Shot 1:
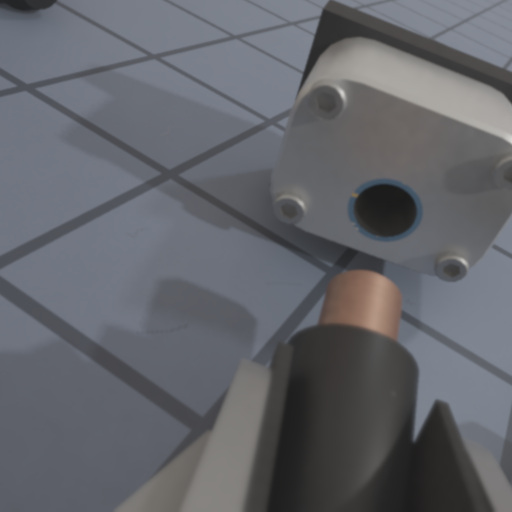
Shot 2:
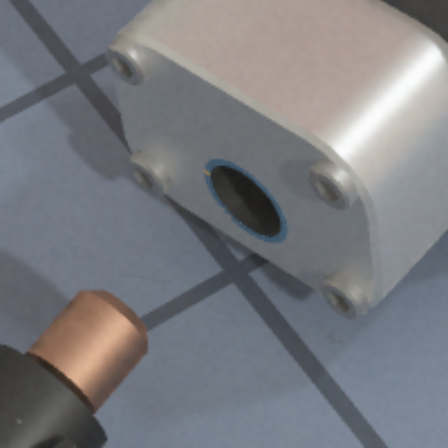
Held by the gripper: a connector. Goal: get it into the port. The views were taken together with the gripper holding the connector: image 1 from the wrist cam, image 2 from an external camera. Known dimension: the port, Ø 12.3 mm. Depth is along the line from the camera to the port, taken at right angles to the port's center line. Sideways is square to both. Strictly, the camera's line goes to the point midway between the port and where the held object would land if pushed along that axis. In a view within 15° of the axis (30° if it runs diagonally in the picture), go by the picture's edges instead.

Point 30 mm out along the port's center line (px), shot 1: (371,322)
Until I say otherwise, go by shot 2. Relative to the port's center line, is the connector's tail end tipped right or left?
Right
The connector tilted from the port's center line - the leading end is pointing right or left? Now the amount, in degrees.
Left, 4°
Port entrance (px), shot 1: (384,211)
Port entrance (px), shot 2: (245,201)
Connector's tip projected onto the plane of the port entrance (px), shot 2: (237,196)
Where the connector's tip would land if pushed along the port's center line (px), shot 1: (377,209)
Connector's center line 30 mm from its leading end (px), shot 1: (327,486)
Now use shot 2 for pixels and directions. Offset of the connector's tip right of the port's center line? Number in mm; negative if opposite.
-1.3
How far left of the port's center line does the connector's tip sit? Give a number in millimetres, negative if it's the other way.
1.3
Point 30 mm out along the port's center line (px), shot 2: (93,354)
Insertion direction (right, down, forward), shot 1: [0.14, -0.57, 0.81]
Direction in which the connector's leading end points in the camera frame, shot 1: [0.19, -0.68, 0.71]
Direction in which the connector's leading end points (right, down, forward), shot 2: [0.61, -0.68, 0.41]
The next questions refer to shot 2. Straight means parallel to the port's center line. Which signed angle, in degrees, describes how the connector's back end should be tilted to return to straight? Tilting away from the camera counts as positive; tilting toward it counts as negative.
-7°
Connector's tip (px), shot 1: (365,287)
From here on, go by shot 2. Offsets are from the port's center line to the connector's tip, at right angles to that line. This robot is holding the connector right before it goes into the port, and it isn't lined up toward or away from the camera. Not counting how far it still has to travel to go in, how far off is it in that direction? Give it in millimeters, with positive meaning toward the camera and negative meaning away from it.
-0.9 mm
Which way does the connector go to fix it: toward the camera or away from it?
Toward the camera, 0.9 mm.
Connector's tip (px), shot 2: (122,311)
